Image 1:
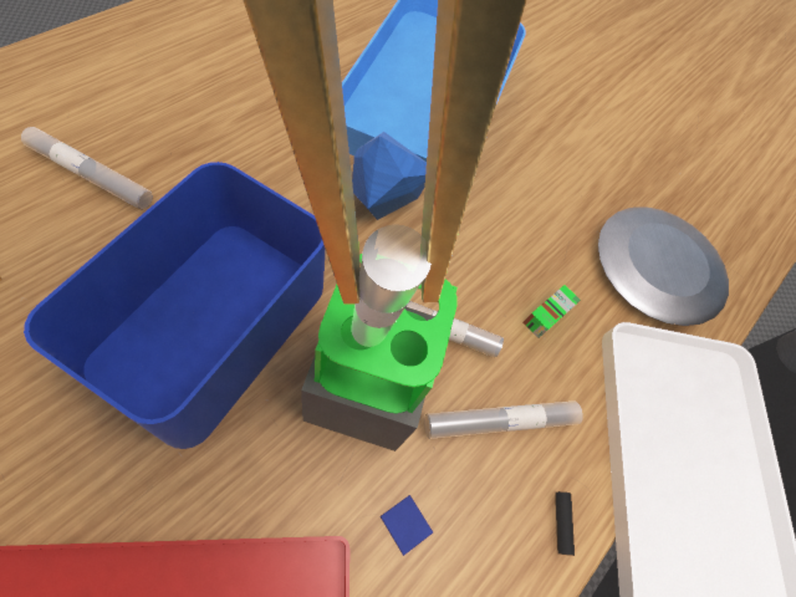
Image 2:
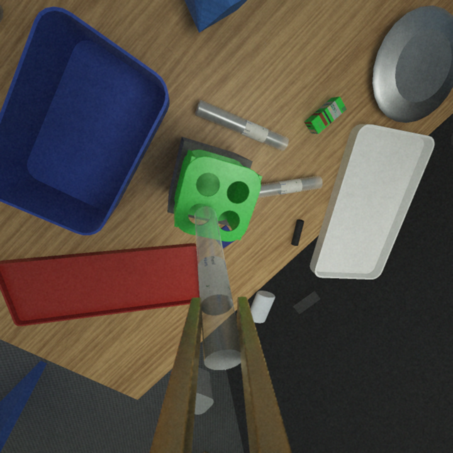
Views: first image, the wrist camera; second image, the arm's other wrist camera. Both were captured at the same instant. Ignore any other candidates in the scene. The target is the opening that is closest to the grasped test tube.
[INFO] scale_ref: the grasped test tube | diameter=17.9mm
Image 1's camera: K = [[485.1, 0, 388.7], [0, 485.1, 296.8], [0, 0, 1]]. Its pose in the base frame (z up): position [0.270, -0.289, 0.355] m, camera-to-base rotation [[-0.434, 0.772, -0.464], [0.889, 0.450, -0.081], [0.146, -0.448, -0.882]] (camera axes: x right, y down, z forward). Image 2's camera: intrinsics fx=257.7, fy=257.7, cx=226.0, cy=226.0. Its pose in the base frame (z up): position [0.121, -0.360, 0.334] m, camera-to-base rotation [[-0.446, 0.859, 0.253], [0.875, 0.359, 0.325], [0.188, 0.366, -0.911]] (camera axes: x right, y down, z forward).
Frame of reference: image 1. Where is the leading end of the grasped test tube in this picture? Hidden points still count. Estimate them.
[369, 329]
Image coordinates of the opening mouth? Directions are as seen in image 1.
[360, 331]
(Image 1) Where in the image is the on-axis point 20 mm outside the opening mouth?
[364, 315]
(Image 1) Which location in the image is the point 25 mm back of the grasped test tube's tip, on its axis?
[372, 320]
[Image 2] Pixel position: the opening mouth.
[199, 214]
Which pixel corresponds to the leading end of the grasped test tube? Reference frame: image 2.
[205, 214]
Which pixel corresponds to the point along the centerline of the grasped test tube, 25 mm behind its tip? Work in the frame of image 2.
[207, 233]
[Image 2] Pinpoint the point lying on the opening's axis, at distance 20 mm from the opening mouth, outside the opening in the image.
[202, 223]
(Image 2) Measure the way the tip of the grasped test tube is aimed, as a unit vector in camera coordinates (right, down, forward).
[-0.14, -0.58, 0.80]
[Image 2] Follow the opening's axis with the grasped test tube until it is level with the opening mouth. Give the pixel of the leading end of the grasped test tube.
[204, 213]
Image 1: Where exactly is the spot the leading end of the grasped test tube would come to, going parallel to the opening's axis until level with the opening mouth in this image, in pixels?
[368, 331]
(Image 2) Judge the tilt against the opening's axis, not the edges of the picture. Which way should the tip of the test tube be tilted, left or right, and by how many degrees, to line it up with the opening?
Left, 6 degrees
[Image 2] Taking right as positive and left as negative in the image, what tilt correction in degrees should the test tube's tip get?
-6°
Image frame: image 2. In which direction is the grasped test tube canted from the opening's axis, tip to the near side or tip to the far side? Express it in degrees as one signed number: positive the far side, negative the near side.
-13
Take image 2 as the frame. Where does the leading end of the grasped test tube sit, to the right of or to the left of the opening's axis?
right
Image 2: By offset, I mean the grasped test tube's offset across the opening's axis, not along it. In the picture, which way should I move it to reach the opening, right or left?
left
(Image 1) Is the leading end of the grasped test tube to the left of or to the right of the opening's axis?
right
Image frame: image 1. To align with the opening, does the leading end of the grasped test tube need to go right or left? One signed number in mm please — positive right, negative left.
-4
